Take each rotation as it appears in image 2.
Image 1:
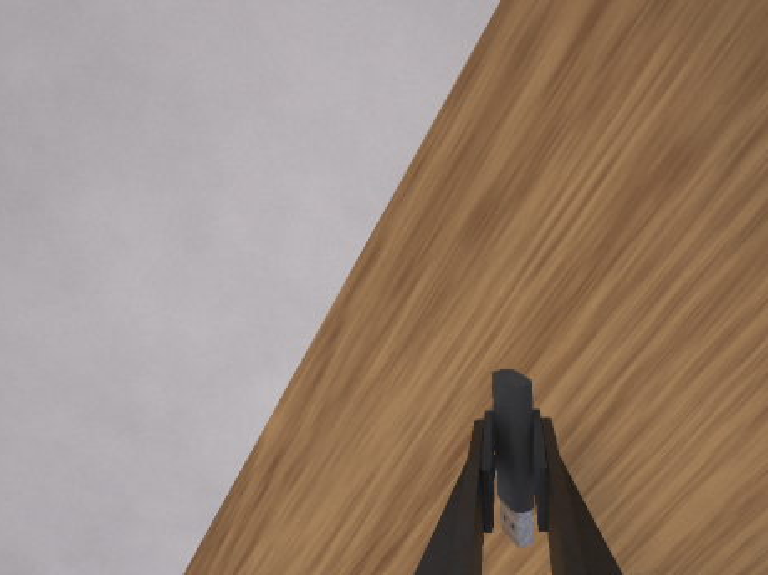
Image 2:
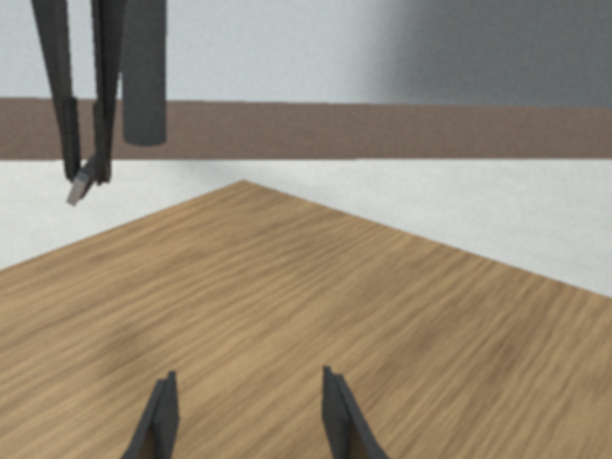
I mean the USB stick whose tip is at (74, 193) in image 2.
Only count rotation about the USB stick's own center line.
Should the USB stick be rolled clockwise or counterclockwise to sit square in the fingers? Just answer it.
counterclockwise

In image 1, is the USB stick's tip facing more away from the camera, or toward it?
away
